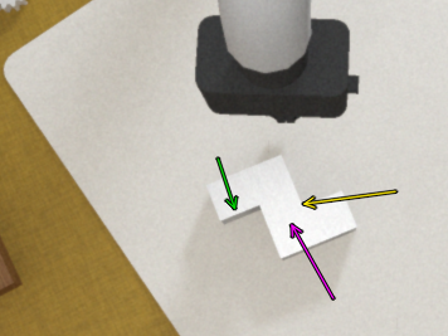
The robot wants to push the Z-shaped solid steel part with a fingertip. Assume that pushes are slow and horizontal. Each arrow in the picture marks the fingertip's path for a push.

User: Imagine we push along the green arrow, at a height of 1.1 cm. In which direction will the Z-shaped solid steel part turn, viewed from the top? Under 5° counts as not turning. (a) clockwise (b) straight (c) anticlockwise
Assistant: c
